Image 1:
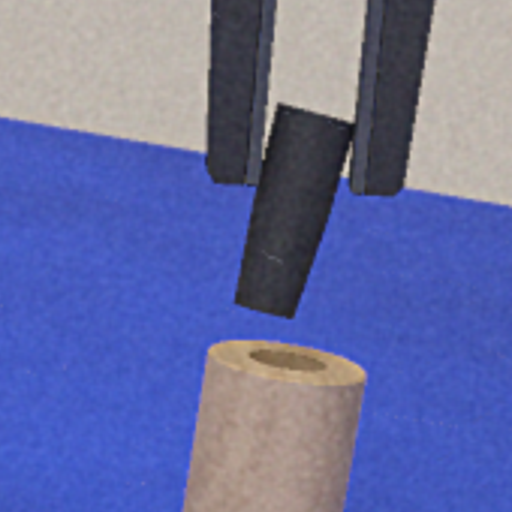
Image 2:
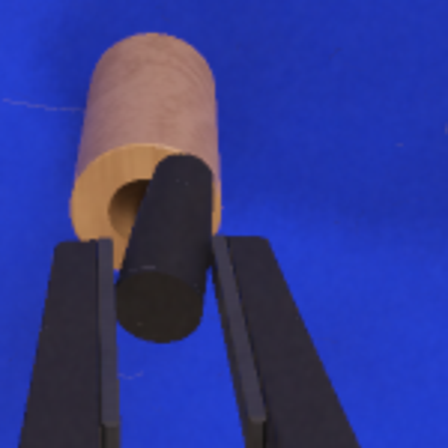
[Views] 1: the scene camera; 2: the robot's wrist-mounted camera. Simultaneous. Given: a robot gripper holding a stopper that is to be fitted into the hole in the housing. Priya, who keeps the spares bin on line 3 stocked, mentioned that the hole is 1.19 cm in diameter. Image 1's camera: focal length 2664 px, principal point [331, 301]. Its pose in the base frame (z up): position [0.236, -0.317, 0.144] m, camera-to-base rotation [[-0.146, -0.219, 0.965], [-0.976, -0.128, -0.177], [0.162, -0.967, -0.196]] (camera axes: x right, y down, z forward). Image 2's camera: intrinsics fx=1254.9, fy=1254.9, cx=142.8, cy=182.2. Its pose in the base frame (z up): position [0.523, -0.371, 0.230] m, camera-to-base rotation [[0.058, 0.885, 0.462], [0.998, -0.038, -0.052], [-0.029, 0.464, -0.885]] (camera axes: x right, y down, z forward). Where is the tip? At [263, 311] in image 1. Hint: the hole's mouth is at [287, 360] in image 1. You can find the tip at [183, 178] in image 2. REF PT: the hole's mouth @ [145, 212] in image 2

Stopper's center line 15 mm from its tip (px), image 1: [290, 210]
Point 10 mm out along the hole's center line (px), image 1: [298, 295]
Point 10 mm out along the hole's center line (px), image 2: [143, 244]
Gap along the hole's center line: 9.2 mm
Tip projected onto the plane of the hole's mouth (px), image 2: [183, 150]
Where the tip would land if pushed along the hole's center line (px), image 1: [253, 372]
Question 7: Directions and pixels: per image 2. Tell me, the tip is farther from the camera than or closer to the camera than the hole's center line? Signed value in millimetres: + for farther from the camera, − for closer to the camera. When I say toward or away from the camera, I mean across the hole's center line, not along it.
-11.0
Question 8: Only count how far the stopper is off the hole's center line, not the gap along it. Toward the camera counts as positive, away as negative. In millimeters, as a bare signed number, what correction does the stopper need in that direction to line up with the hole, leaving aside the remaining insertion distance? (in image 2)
-11.0
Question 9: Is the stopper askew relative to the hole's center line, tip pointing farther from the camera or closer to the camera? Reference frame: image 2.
Closer
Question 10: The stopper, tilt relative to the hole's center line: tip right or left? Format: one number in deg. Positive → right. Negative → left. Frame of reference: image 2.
+6
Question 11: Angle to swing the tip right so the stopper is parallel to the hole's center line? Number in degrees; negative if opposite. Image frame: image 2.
-6
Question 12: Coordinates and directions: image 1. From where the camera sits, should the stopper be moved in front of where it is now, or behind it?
behind
